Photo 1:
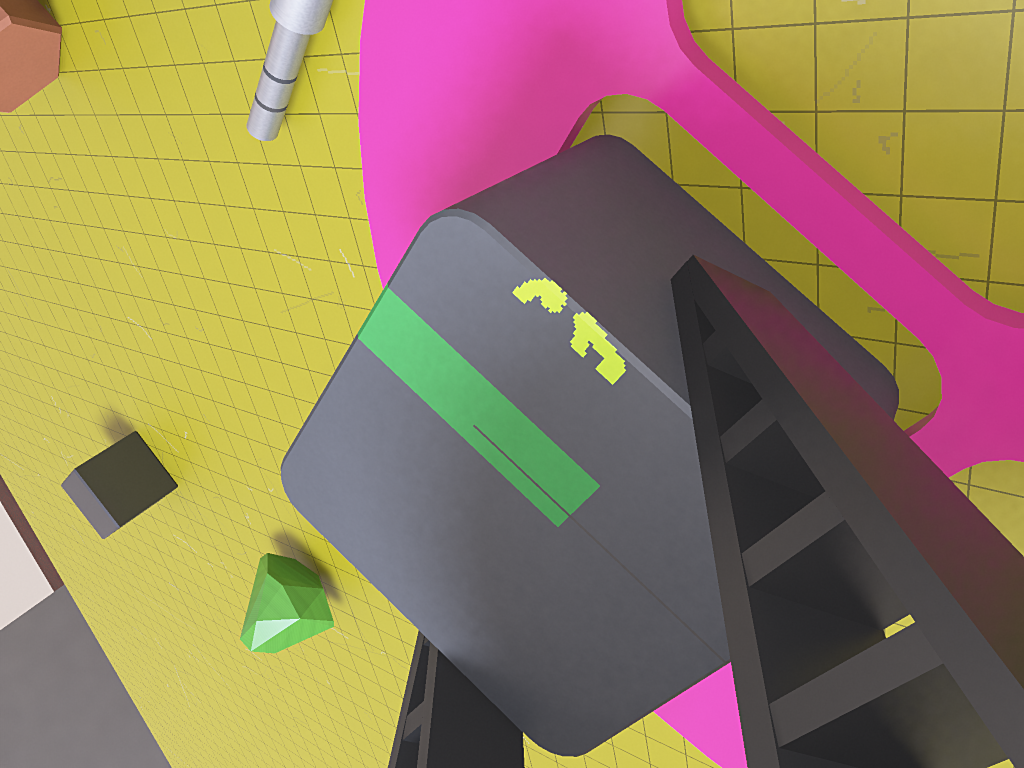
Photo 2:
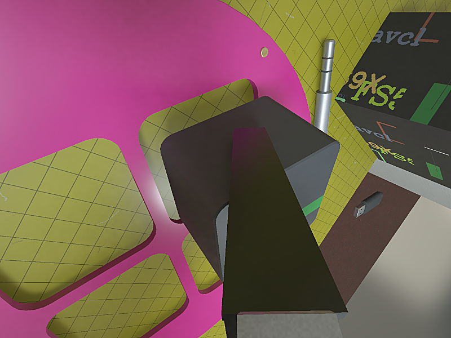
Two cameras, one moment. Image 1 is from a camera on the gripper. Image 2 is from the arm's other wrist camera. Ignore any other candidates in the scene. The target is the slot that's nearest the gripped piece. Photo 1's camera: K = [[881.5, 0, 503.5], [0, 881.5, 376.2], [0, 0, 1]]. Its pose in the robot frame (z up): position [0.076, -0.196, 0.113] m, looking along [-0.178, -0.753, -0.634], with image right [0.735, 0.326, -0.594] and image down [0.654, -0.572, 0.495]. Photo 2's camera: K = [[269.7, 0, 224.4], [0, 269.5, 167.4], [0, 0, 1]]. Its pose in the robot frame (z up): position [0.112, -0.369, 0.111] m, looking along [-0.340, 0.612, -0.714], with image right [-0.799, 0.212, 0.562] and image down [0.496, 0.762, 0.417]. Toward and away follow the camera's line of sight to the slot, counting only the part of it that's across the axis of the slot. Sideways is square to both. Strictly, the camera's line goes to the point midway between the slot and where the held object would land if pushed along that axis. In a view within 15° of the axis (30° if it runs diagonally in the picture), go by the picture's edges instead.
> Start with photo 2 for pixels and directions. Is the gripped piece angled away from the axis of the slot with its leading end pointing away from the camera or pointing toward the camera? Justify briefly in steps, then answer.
If it were straight, the gripped piece would be seen about 43° from end-on
It's seen about 52° from end-on
Its tail end leans 52 - 43 = 9° away from the camera, so its leading end points toward the camera
So: Toward
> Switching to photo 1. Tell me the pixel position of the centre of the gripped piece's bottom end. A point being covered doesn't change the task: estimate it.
x=635, y=380
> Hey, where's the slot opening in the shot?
x=662, y=354
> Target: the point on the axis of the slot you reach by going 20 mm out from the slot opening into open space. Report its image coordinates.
x=595, y=421
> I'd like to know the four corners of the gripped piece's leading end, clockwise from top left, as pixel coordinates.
x=602, y=121, x=914, y=395, x=662, y=589, x=428, y=369
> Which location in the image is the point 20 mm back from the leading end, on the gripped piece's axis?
x=580, y=441
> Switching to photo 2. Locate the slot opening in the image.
x=213, y=155
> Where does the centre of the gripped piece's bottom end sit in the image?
x=222, y=162
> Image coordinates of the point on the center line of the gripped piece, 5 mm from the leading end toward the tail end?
x=228, y=168
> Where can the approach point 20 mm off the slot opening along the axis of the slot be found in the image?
x=236, y=172
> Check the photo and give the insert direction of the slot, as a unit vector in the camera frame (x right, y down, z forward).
[-0.56, -0.42, 0.71]
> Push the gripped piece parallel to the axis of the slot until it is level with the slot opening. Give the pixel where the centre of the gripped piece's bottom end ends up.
x=213, y=155
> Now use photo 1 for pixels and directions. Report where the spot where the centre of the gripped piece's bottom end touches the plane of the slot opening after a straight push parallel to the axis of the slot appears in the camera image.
x=661, y=354
